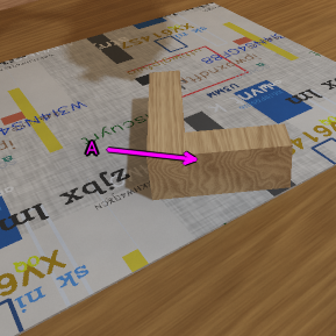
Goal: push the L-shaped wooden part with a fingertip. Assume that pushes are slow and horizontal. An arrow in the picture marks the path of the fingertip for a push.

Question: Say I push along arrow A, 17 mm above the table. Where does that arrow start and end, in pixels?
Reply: From (108, 149) to (194, 159)

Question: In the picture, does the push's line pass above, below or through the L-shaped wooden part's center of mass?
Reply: Below it

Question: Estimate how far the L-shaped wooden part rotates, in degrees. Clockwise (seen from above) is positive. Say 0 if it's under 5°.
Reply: -34
